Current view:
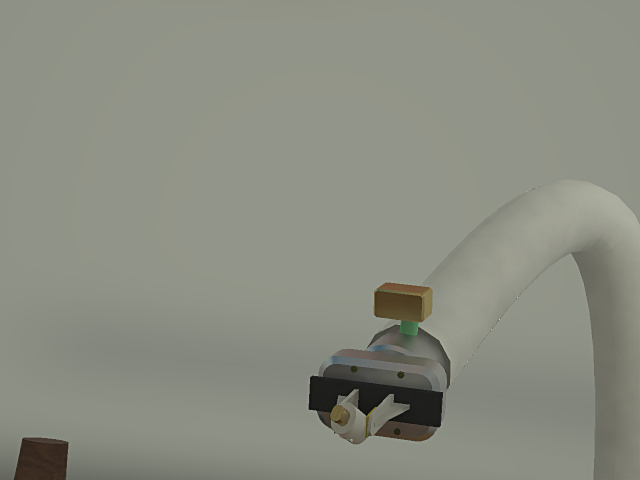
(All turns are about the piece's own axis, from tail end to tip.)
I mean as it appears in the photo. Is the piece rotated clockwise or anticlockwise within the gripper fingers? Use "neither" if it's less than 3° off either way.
Clockwise
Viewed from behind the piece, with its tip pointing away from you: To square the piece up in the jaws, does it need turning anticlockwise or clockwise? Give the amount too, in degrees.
14° clockwise
